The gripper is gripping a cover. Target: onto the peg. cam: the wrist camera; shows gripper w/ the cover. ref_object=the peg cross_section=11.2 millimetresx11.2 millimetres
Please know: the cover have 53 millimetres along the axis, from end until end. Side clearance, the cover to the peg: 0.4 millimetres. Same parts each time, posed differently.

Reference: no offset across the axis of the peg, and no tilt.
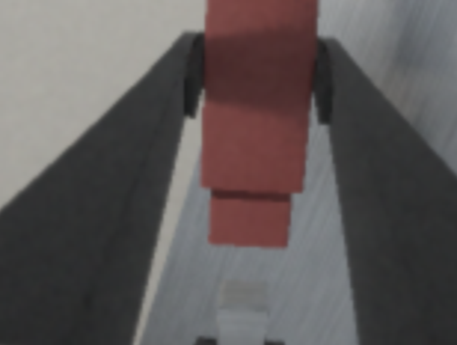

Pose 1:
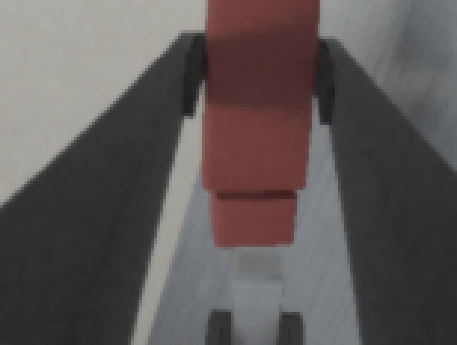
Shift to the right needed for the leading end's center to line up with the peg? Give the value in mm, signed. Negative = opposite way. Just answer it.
2
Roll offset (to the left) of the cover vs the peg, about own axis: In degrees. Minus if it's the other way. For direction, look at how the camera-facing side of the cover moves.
-9.0
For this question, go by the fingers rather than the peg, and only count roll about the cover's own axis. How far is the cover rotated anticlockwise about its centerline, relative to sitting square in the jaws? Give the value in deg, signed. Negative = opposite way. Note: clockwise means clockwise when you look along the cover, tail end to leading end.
9.0
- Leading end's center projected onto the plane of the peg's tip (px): (247, 264)

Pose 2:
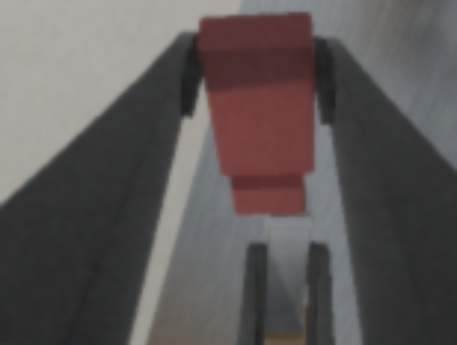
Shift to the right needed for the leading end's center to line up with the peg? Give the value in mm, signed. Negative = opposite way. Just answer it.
5
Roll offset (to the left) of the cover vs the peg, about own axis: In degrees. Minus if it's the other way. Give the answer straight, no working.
1.1
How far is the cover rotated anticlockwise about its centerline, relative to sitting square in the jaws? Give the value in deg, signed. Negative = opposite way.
1.6
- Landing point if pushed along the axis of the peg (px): (268, 215)

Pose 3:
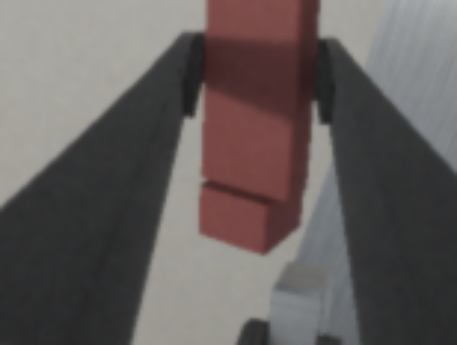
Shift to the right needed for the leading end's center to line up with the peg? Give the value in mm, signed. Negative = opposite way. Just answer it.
12
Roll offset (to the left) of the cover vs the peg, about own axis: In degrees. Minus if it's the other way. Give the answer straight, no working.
11.4
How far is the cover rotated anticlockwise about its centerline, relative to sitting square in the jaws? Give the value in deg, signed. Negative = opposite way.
-29.5
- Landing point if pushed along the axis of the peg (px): (248, 263)

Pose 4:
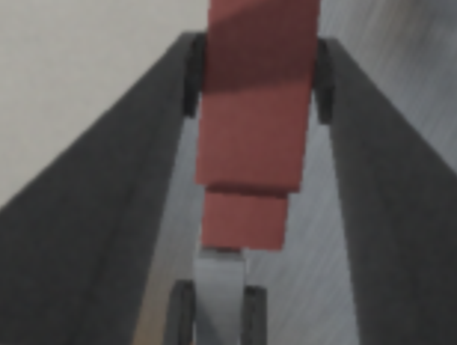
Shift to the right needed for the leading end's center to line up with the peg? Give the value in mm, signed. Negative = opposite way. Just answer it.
-4
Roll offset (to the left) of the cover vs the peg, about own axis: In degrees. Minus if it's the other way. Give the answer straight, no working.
-1.9
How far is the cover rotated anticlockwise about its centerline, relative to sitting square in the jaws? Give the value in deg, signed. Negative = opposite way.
0.3
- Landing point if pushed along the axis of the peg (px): (241, 251)

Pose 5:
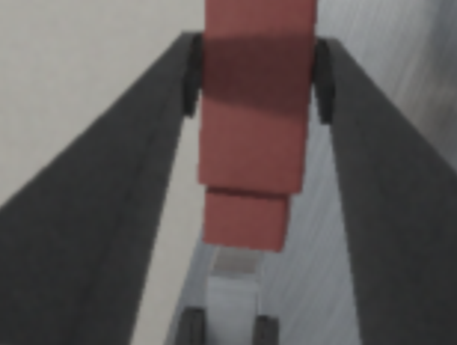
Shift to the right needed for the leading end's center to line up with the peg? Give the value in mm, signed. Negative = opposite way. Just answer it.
-2
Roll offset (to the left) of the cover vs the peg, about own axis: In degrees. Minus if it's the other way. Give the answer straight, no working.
1.0
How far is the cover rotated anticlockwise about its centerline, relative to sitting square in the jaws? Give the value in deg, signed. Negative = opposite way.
-7.4
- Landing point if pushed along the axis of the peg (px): (245, 262)
